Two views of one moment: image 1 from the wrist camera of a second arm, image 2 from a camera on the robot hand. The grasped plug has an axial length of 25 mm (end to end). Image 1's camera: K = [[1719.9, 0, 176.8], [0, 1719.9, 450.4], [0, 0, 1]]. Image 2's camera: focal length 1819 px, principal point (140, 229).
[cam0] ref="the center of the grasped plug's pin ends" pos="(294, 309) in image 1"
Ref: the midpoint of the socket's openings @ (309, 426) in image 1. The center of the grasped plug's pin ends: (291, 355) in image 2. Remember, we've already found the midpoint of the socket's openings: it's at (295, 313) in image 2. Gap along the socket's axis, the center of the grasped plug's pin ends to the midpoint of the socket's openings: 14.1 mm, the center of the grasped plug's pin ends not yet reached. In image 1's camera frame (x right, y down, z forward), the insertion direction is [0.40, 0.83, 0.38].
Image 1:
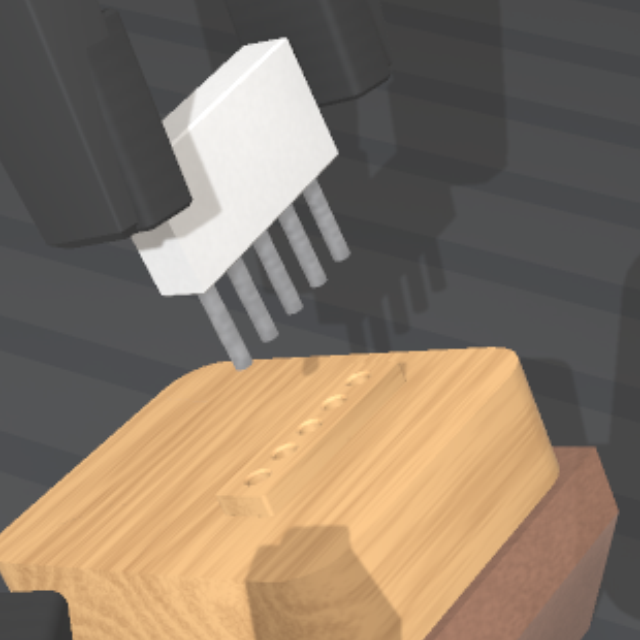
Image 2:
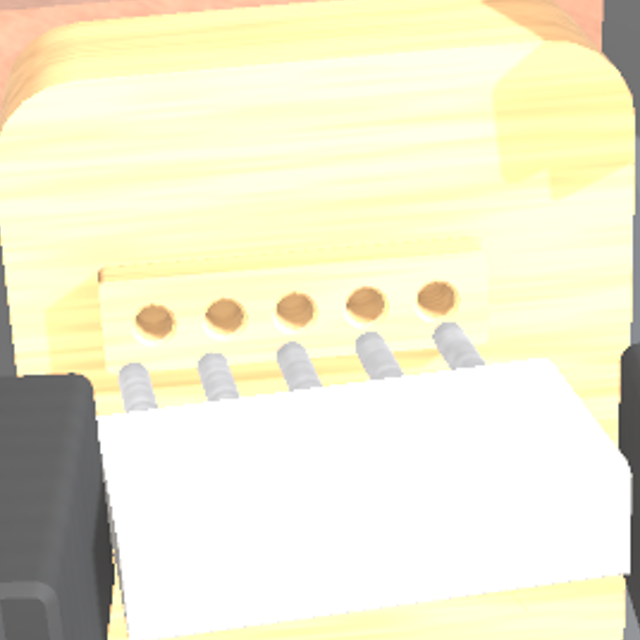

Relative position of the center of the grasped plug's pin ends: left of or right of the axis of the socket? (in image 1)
Right
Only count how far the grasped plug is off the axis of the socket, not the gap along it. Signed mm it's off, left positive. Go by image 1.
-4 mm
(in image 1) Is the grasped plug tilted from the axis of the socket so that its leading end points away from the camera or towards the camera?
Away
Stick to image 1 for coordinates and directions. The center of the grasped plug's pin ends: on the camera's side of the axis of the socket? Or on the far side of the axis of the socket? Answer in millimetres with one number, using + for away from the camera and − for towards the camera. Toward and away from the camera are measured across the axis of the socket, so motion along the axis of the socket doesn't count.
-2
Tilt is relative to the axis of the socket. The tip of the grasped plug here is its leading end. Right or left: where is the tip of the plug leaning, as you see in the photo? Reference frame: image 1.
right
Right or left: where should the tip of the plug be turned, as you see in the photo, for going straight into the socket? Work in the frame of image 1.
left
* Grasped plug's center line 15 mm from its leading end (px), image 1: (237, 191)
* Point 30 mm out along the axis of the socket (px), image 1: (204, 188)
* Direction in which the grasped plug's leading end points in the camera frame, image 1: [0.43, 0.78, 0.45]
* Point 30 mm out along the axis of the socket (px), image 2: (347, 538)
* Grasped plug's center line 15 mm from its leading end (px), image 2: (340, 464)
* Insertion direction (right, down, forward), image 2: [-0.02, -0.38, 0.92]
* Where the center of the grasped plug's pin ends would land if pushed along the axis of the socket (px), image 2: (272, 267)
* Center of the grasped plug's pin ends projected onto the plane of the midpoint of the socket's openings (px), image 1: (341, 418)
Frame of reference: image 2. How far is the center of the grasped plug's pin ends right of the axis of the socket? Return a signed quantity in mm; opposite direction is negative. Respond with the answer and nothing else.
-1
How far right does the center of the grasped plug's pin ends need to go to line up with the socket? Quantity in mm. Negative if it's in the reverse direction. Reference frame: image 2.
1
